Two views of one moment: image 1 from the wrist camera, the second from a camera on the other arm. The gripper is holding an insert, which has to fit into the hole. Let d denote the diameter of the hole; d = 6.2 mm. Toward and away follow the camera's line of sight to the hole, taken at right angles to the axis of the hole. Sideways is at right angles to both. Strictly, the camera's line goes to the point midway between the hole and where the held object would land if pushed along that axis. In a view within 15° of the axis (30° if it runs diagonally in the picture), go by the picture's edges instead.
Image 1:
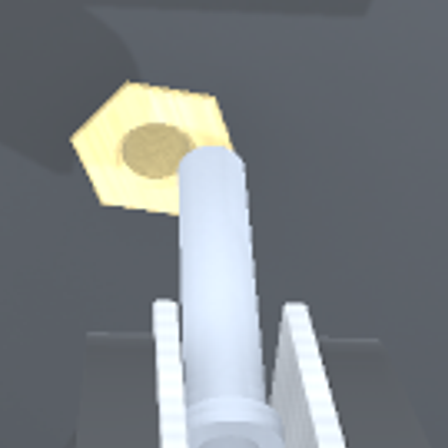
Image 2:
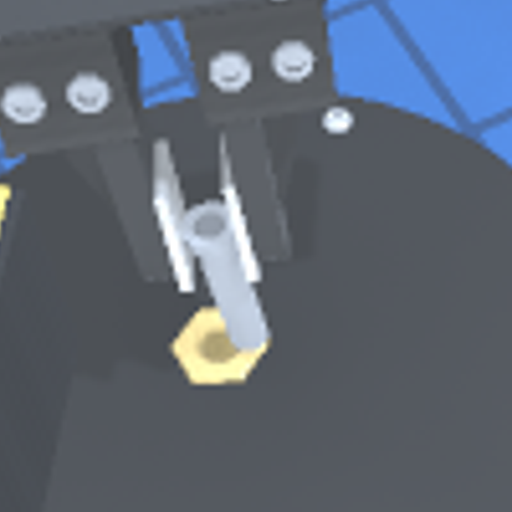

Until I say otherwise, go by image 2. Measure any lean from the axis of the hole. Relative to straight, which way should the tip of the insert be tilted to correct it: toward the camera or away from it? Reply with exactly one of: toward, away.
toward

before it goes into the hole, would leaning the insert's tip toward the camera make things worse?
no

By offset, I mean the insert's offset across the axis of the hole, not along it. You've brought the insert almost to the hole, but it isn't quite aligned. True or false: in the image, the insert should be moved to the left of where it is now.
True

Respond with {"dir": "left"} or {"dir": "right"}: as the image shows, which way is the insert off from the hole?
{"dir": "right"}
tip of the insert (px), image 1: (210,171)
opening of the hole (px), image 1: (156,157)
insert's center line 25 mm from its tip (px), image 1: (224,395)
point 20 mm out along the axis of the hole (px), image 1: (159,320)
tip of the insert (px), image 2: (249,335)
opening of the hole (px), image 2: (219,343)
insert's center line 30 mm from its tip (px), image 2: (209,226)
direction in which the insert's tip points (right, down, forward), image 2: [0.03, 0.50, 0.86]
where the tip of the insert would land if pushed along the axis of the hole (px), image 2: (250,339)
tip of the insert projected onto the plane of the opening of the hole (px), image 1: (210,162)
